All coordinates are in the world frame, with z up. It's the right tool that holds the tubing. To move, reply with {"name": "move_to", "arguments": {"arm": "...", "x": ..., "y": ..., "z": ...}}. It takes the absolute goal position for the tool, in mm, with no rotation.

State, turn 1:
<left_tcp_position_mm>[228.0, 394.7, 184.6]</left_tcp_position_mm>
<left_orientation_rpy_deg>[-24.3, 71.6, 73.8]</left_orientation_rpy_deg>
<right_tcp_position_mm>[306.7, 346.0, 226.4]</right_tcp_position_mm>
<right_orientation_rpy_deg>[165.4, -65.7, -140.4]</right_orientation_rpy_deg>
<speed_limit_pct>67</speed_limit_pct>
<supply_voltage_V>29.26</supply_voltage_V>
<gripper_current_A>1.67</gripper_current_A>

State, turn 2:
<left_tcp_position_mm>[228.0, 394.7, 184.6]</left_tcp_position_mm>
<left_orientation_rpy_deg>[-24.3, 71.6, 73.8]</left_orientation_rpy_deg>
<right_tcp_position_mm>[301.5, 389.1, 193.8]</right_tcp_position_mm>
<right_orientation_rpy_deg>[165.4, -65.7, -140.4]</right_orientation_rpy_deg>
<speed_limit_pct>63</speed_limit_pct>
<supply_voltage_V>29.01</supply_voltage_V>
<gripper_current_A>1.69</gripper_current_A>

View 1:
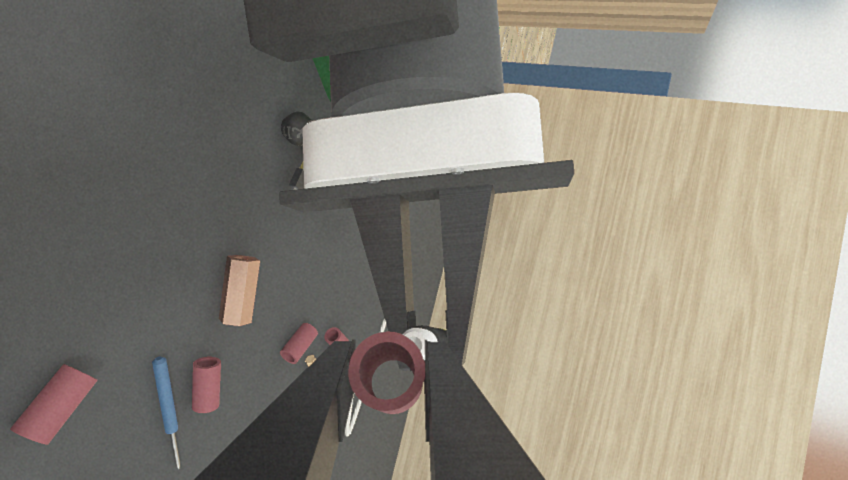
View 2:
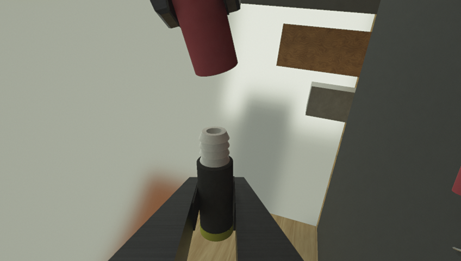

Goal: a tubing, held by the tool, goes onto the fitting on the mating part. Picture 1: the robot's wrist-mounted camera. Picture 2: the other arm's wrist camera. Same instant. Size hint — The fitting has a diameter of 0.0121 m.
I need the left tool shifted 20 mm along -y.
{"name": "move_to", "arguments": {"arm": "left", "x": 228.0, "y": 374.7, "z": 184.6}}
